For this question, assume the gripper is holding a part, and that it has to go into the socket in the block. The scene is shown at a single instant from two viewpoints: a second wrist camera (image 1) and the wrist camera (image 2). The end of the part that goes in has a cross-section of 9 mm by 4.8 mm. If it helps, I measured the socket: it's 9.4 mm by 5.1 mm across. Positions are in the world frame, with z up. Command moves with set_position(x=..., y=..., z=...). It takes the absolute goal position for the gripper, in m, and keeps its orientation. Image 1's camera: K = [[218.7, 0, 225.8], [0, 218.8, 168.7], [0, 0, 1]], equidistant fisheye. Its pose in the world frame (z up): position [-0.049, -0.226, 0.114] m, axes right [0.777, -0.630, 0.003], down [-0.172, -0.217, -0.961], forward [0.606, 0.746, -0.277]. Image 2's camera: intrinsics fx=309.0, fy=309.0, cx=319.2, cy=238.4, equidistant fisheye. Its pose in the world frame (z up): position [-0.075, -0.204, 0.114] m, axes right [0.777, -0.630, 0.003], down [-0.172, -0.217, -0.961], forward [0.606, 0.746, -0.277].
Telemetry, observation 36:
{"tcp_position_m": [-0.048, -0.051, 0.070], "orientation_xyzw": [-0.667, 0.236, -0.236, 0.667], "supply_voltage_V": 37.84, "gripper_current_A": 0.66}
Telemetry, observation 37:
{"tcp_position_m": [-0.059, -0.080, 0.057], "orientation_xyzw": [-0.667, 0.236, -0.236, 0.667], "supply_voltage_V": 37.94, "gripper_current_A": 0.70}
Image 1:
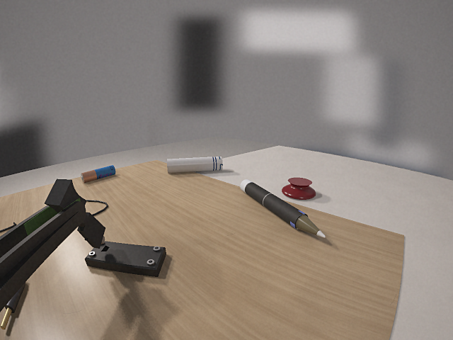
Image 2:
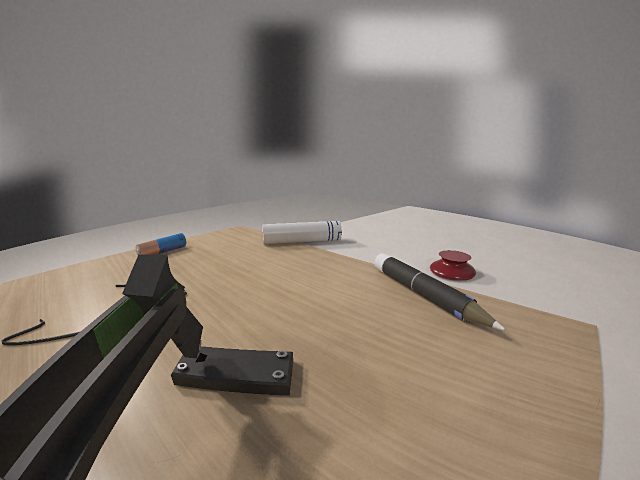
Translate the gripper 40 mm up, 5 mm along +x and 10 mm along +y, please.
set_position(x=-0.054, y=-0.070, z=0.097)
